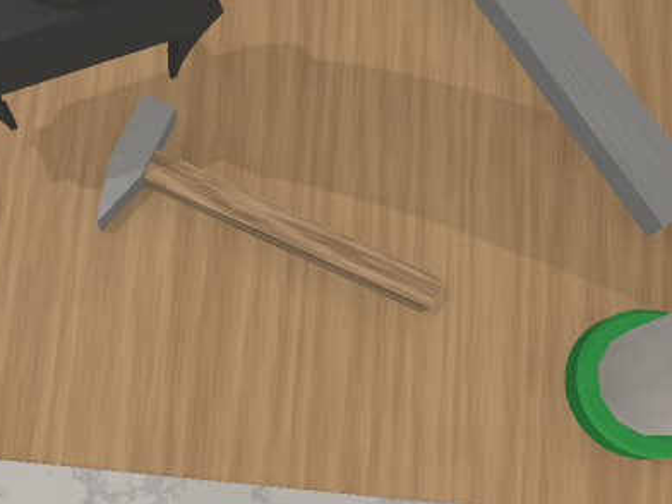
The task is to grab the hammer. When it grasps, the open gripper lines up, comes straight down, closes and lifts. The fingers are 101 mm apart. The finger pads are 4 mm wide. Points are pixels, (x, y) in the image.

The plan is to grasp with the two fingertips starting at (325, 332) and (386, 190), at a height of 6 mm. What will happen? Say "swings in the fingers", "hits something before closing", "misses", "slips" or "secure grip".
swings in the fingers
